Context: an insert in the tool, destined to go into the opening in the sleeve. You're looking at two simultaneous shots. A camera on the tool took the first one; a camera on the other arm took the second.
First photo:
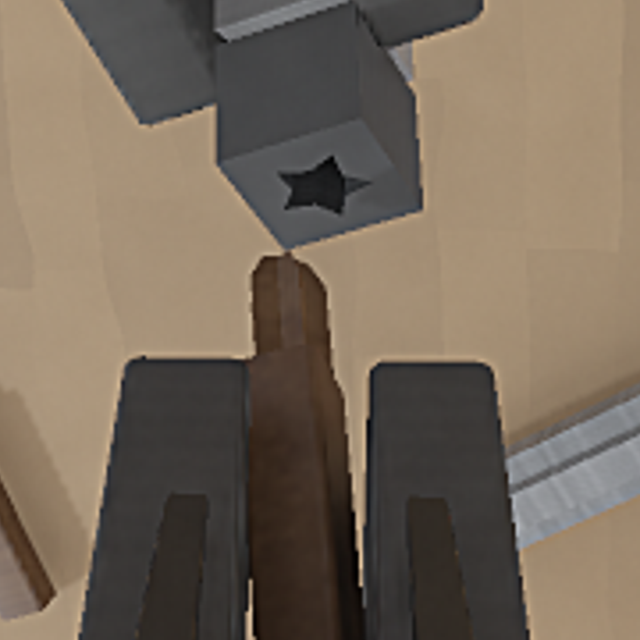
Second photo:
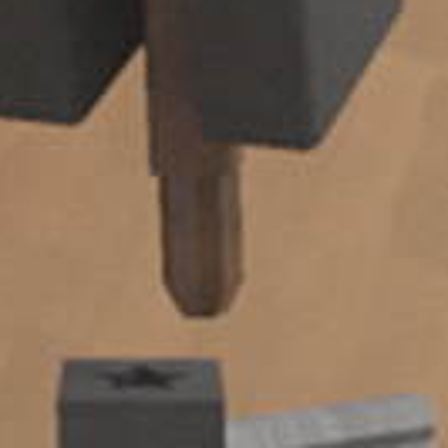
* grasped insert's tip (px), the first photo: [282, 264]
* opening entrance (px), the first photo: [321, 187]
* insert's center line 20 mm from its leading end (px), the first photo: [299, 483]
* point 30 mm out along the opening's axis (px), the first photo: [334, 527]
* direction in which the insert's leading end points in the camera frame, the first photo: [-0.08, -0.83, 0.55]
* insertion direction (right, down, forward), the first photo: [-0.04, -0.84, 0.54]
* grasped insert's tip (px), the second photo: [202, 314]
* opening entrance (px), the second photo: [141, 378]
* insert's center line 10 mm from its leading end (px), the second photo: [197, 179]
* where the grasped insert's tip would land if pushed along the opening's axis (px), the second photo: [202, 369]
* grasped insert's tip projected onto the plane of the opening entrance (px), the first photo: [281, 221]

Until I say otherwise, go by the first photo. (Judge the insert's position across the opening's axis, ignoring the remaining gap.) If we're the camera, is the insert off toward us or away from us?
away from us

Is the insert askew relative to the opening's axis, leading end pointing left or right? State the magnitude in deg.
2° left

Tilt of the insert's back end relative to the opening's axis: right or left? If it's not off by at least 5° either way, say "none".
none

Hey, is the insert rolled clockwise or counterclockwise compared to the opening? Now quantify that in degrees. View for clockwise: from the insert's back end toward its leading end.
7° clockwise

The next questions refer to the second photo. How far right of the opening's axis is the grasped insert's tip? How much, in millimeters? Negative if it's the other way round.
+5

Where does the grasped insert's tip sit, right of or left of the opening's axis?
right
